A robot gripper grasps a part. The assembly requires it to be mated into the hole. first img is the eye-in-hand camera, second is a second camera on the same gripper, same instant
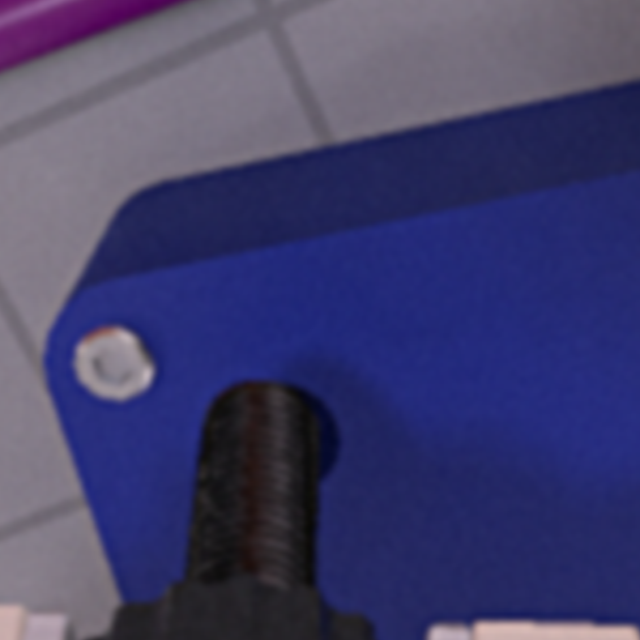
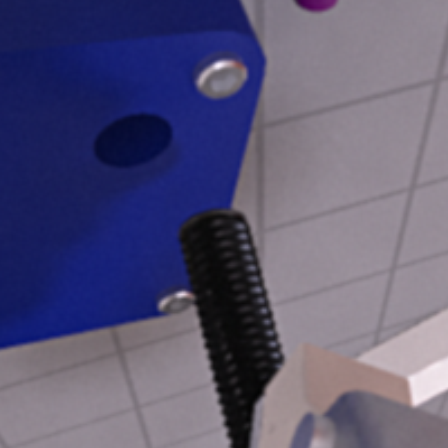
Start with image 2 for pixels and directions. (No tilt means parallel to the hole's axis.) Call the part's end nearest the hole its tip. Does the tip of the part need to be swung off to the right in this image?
No.

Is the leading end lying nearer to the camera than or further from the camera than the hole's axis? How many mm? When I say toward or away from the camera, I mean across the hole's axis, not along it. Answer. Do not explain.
2.9 mm further

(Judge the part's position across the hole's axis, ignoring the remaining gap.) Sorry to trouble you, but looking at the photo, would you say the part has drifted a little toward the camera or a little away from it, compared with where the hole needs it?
away
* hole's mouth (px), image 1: [279, 439]
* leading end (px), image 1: [260, 430]
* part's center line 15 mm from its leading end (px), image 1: [252, 551]
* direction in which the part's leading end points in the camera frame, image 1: [-0.05, -0.60, 0.80]
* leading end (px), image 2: [212, 226]
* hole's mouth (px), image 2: [133, 141]
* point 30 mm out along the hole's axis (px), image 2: [226, 383]
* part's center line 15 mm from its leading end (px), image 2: [244, 351]
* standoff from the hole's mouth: 11.1 mm
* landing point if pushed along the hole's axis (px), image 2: [179, 142]
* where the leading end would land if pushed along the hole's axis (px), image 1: [277, 367]

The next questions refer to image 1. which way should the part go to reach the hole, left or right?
right
